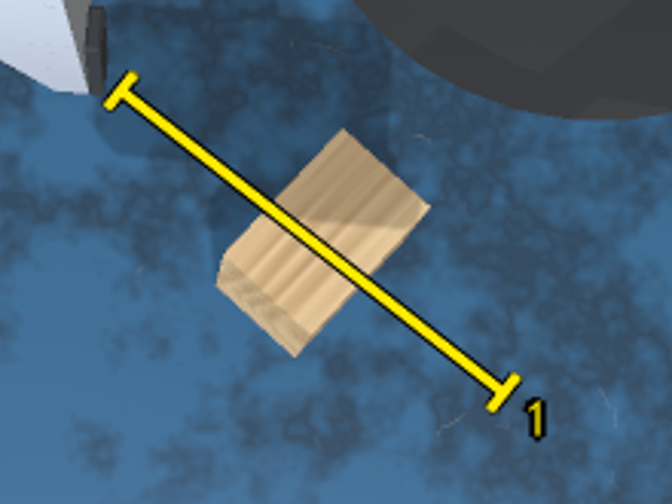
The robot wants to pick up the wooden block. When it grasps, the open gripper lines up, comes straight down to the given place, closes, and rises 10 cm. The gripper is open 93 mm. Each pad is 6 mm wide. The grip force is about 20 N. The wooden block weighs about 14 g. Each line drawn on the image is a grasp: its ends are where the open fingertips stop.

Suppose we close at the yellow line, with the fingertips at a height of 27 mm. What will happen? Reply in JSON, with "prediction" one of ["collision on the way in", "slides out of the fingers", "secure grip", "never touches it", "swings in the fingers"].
{"prediction": "secure grip"}
